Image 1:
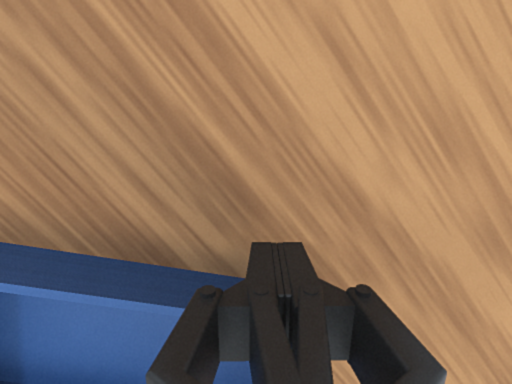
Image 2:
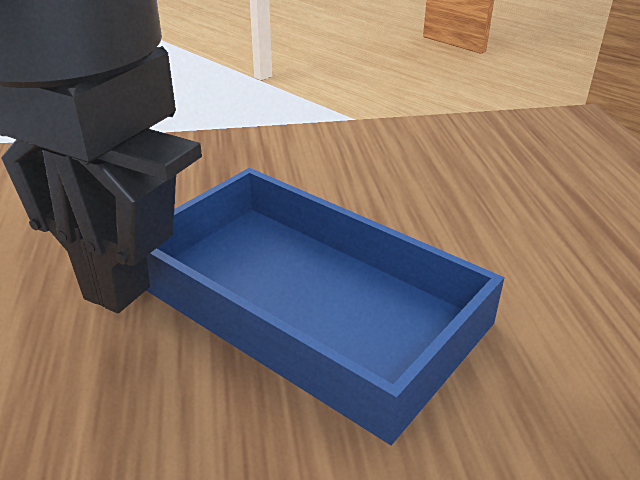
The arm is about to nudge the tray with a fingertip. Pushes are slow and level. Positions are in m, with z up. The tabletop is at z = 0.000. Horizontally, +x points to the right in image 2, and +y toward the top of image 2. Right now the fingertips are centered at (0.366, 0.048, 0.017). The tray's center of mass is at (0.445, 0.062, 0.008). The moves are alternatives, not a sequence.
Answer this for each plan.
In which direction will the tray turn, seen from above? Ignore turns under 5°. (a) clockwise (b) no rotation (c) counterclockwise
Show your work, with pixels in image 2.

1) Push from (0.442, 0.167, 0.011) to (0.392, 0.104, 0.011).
Center of mass: (306, 287)
Path: (304, 166) to (199, 228)
Looking along the push, its line passes 0.068 m right of the center of mass.
Pushing on the right turns it counterclockwise.
Answer: c

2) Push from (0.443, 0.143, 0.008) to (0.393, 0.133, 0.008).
Center of mass: (306, 287)
Path: (306, 191) to (211, 200)
Looking along the push, its line passes 0.080 m right of the center of mass.
Pushing on the right turns it counterclockwise.
Answer: c

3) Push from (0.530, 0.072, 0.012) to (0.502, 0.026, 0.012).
Center of mass: (306, 287)
Path: (493, 268) to (450, 340)
Looking along the push, its line passes 0.068 m left of the center of mass.
Pushing on the left turns it clockwise.
Answer: a

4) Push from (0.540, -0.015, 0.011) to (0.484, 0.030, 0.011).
Center of mass: (306, 287)
Path: (577, 426) to (401, 334)
The line of the push goes through the center of mass.
That leaves almost no lever to turn it.
Answer: b

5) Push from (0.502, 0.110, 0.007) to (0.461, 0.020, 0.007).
Center of mass: (306, 287)
Path: (421, 228) to (346, 359)
Looking along the push, its line passes 0.032 m left of the center of mass.
Pushing on the left turns it clockwise.
Answer: a

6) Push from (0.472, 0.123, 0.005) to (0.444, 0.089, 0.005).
Center of mass: (306, 287)
Path: (360, 217) to (306, 257)
Looking along the push, its line passes 0.017 m right of the center of mass.
Pushing on the right turns it counterclockwise.
Answer: c
